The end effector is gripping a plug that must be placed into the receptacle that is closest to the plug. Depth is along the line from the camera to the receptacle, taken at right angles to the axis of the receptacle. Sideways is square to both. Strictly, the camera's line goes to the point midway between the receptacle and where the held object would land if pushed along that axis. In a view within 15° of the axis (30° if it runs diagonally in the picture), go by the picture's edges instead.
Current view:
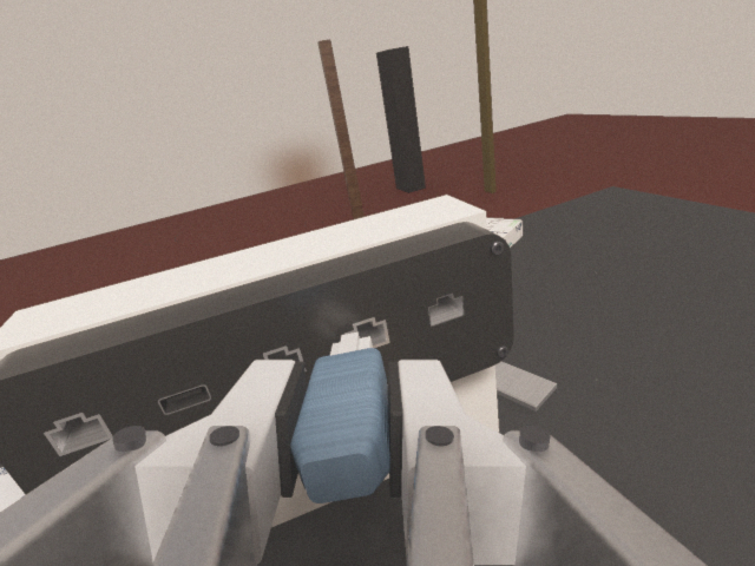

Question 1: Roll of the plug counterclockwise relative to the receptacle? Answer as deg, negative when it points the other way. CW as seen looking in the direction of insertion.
1
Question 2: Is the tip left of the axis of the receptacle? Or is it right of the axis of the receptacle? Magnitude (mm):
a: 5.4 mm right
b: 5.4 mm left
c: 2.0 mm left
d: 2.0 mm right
b
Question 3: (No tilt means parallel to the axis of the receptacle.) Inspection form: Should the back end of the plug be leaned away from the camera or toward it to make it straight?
The back end should be leaned 14° away from the camera.
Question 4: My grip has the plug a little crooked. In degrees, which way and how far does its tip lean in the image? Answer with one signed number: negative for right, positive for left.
-14°
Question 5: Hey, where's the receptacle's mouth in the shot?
(367, 338)
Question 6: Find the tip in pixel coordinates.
(354, 349)
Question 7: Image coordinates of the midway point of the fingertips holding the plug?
(347, 397)
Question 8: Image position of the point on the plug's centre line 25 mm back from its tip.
(348, 392)
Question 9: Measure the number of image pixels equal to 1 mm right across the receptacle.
3.2
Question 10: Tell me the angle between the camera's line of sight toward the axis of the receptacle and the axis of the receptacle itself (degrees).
35
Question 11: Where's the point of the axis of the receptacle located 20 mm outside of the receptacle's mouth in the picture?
(389, 373)
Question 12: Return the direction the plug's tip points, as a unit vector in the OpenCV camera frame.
[0.00, -0.28, 0.96]
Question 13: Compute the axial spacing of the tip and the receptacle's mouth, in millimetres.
4.0
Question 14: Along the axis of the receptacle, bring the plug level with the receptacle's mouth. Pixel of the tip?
(350, 343)
